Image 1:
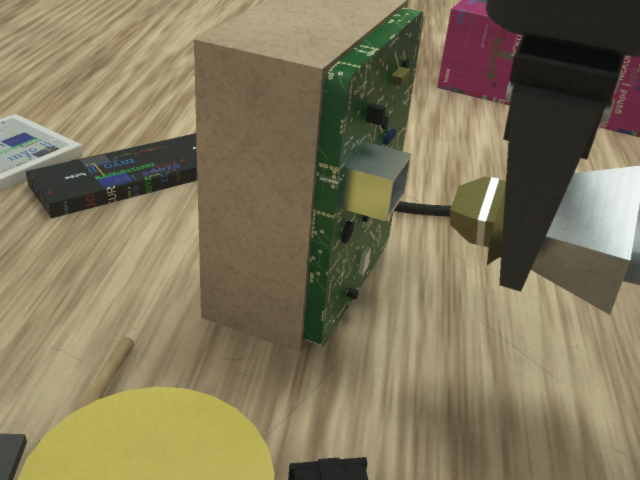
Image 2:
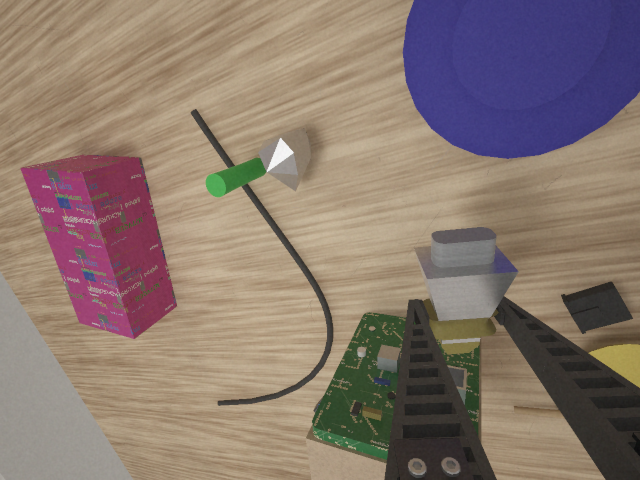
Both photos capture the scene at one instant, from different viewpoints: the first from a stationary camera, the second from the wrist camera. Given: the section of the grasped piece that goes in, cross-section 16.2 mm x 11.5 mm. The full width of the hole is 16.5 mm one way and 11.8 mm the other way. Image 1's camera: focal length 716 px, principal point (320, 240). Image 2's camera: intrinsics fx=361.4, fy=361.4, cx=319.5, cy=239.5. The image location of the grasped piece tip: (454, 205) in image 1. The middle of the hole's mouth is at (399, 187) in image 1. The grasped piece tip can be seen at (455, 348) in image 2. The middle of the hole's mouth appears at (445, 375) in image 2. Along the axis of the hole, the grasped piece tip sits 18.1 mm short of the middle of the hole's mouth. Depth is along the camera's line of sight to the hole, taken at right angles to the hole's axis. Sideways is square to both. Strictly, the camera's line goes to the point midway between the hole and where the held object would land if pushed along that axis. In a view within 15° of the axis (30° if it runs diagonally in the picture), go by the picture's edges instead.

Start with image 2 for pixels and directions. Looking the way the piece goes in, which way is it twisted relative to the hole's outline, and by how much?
Counterclockwise, 20.1°
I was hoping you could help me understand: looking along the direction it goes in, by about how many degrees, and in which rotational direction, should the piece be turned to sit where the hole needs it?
20.1° clockwise
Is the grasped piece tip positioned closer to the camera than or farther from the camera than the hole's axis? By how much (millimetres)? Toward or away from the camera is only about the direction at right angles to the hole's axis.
1.1 mm closer
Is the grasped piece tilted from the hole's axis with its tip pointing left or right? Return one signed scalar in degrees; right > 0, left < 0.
0.6
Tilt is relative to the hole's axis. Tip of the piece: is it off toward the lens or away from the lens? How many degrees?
Away from the lens, 4.0°
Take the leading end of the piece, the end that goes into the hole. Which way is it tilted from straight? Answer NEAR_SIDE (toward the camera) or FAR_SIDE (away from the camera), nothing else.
FAR_SIDE
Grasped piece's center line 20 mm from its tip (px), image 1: (523, 219)
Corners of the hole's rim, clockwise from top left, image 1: (409, 158), (404, 191), (388, 215), (393, 182)
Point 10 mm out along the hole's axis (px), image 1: (430, 195)
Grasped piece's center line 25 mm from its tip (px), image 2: (458, 304)
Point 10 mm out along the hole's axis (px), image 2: (446, 358)
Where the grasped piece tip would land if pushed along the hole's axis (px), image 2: (453, 378)
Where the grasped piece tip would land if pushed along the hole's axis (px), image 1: (395, 189)
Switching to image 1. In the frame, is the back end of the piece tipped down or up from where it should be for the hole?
up
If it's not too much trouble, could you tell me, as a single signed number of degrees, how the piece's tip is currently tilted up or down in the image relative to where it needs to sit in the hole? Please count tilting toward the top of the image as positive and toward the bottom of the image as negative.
-3.7°
